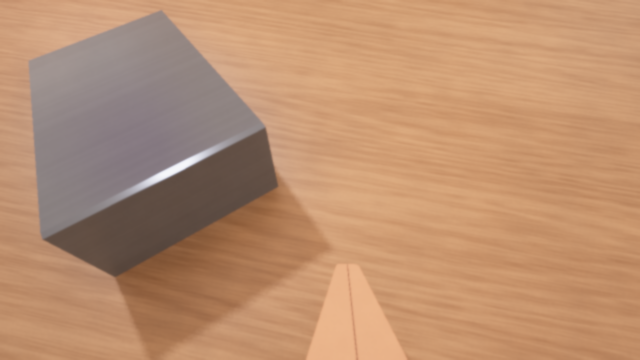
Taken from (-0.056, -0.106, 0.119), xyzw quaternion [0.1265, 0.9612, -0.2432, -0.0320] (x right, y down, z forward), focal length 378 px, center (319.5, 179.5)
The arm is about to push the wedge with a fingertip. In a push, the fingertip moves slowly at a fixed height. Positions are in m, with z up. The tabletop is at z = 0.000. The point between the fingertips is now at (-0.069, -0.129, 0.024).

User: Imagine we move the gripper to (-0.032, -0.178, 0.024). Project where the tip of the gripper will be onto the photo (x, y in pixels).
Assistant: (179, 146)

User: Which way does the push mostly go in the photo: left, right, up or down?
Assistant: left

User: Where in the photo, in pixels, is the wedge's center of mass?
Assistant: (145, 128)

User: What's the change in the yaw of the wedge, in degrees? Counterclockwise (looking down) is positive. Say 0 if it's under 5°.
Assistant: 0

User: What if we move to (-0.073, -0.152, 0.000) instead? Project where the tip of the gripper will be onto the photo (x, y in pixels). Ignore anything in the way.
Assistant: (333, 218)

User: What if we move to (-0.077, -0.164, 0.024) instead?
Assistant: (336, 150)

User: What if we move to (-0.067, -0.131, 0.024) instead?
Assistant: (335, 262)
